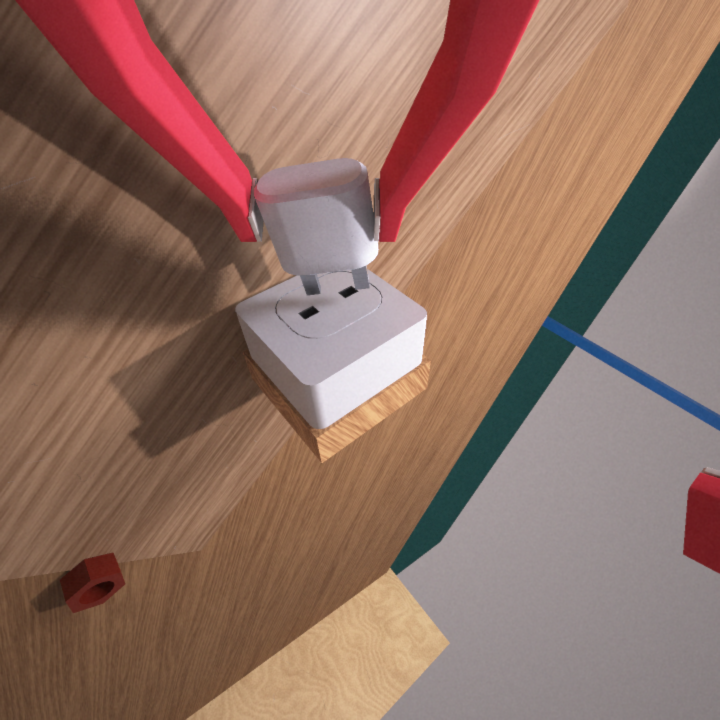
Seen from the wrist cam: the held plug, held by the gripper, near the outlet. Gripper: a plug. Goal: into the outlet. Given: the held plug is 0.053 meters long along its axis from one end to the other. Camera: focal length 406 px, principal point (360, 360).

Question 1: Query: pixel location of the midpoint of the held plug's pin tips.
(338, 289)
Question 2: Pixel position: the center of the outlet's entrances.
(329, 301)
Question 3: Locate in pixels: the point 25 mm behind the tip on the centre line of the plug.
(326, 243)
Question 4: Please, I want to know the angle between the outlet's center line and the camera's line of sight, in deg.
51
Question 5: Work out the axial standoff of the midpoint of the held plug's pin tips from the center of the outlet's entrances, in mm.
5.1
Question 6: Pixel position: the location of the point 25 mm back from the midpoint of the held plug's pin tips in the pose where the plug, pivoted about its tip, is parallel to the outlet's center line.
(333, 239)
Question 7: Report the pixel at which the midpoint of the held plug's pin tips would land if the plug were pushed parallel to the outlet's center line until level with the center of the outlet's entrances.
(339, 298)
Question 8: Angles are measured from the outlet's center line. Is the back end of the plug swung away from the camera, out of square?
No
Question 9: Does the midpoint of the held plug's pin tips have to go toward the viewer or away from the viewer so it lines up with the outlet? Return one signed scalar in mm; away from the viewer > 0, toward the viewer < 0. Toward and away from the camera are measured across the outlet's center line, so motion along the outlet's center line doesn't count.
-1.8
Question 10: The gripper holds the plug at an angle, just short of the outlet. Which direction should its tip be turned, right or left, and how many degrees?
Left, 7 degrees
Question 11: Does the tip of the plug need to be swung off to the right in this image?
No.
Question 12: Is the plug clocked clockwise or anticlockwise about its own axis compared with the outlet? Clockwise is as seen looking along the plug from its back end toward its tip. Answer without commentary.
clockwise
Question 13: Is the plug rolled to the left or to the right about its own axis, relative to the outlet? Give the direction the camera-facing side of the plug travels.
left
